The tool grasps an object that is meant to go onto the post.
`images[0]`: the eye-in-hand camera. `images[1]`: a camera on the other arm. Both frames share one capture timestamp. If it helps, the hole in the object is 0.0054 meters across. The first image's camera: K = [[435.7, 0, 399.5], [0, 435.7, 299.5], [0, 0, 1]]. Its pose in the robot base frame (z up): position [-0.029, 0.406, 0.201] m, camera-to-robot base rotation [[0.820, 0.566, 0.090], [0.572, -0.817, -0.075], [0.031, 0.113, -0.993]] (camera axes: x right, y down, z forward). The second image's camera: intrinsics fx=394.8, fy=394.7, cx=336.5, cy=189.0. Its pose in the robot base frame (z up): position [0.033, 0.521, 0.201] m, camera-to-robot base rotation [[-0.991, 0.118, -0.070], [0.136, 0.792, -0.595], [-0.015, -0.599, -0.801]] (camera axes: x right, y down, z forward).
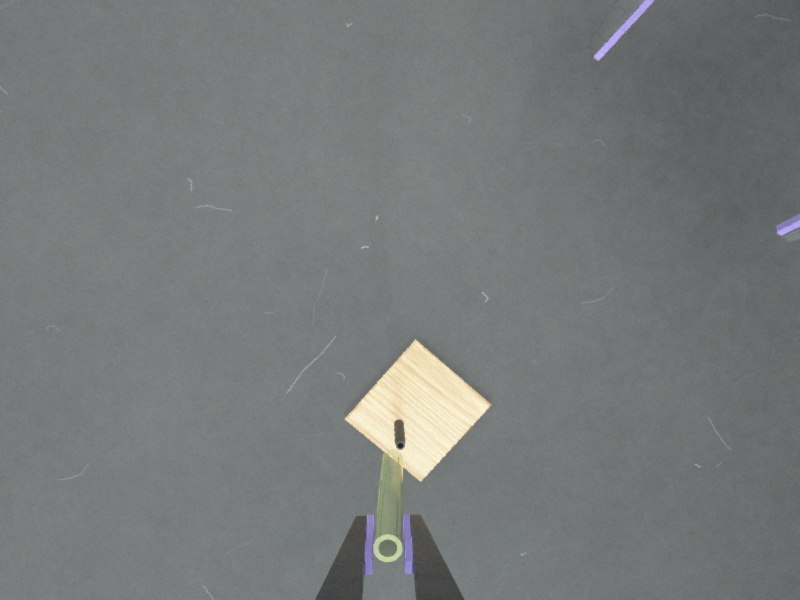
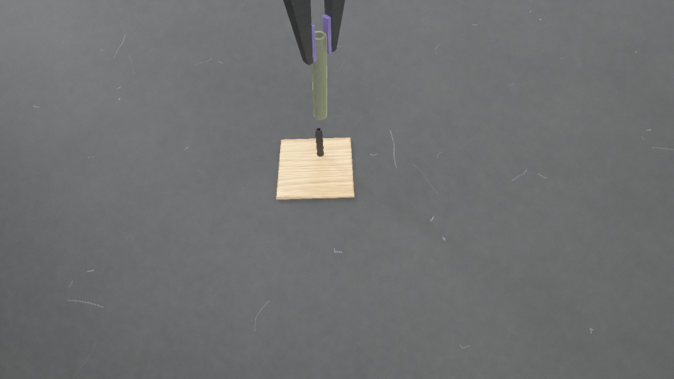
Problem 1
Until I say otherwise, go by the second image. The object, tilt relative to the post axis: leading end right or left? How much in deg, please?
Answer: Left, 2 degrees

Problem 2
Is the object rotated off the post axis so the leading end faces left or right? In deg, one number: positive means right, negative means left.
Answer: -2

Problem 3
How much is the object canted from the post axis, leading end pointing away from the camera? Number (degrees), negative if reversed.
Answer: -1

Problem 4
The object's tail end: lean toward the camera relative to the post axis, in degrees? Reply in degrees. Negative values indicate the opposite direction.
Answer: -1

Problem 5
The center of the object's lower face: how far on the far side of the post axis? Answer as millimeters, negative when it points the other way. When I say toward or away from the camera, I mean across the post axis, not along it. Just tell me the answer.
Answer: 3.4

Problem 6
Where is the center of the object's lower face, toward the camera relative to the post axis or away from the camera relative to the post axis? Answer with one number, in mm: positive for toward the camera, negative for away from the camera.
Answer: -3.4

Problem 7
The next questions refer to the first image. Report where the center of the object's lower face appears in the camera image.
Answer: [392, 458]

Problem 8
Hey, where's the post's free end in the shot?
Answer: [400, 445]

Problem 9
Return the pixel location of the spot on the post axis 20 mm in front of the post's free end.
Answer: [402, 469]

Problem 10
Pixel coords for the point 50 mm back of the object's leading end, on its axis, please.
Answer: [388, 540]

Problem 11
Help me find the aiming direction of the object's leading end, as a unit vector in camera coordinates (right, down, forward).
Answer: [0.01, -0.11, 0.99]

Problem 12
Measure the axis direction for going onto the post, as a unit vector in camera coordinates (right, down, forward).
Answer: [-0.03, -0.11, 0.99]

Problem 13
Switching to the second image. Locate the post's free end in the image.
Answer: [318, 129]

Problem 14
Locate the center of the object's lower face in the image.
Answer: [320, 115]

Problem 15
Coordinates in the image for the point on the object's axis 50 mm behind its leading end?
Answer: [318, 41]

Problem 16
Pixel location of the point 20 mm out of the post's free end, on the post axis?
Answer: [316, 104]

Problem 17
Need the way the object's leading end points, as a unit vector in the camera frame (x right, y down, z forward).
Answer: [-0.01, 0.62, 0.79]

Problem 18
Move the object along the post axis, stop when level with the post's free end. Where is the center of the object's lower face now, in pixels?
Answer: [321, 125]

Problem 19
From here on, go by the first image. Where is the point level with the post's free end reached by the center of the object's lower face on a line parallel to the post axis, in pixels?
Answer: [392, 449]
